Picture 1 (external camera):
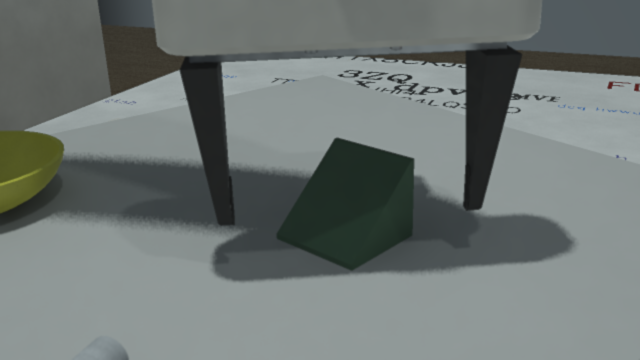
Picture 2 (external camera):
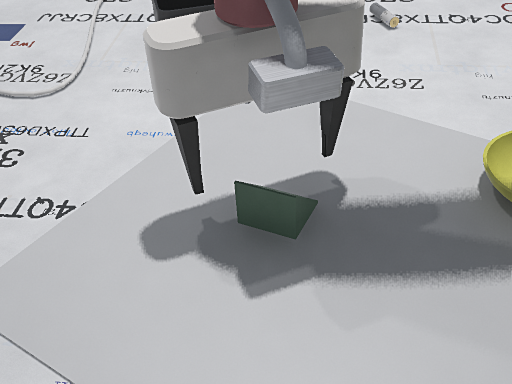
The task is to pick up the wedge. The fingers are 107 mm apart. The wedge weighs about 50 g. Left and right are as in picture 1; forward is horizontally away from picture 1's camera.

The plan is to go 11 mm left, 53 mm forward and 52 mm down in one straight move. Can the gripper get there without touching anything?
No.
